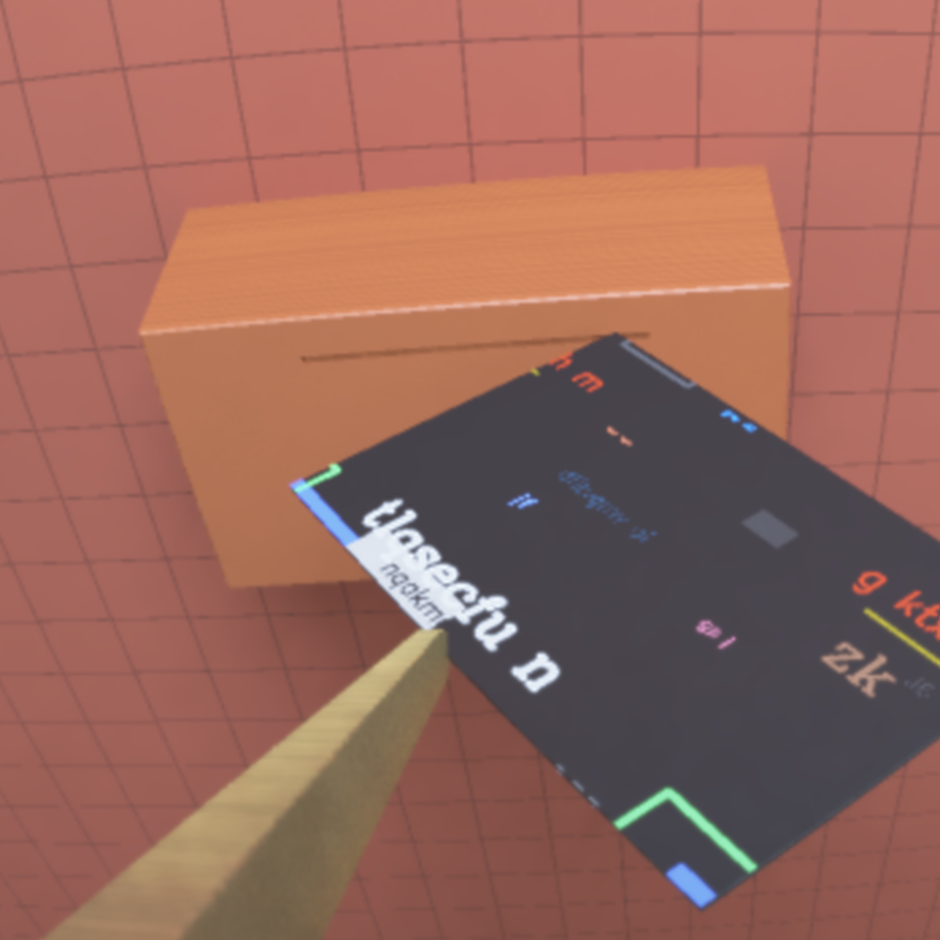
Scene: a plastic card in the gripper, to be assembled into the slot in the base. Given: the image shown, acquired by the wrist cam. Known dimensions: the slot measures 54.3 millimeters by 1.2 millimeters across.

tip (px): (460, 405)
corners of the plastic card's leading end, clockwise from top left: (298, 480), (607, 334), (607, 339), (300, 485)
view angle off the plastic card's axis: 41 degrees
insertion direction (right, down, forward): [-0.11, -0.68, 0.72]
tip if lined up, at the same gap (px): (465, 434)
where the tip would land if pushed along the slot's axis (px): (468, 318)
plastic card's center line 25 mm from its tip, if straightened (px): (449, 532)

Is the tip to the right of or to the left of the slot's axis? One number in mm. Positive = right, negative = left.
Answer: -1

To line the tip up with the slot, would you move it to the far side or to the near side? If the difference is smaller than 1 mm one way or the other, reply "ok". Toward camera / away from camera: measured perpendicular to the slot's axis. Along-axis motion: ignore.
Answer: far side

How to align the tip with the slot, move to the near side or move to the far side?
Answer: far side

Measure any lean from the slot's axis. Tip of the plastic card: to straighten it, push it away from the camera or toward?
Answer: Toward

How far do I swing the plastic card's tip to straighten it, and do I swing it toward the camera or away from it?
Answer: 14°, toward the camera

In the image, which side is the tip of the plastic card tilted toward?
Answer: Left

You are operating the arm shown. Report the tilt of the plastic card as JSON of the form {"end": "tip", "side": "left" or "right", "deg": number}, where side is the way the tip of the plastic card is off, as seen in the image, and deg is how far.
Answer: {"end": "tip", "side": "left", "deg": 33}
